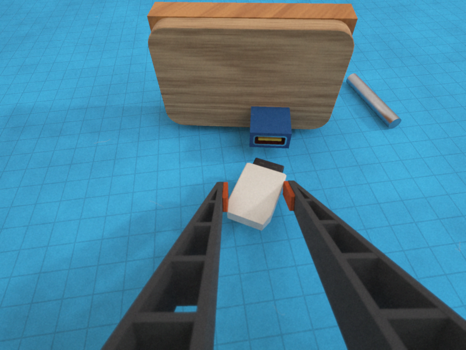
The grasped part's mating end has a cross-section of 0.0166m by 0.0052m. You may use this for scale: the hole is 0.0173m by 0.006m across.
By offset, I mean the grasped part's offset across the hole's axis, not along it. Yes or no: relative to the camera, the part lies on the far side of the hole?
Yes
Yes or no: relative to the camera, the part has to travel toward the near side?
Yes
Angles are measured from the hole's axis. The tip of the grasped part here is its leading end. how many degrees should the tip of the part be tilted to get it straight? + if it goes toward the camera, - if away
+2.4°
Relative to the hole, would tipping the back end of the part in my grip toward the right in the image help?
Yes
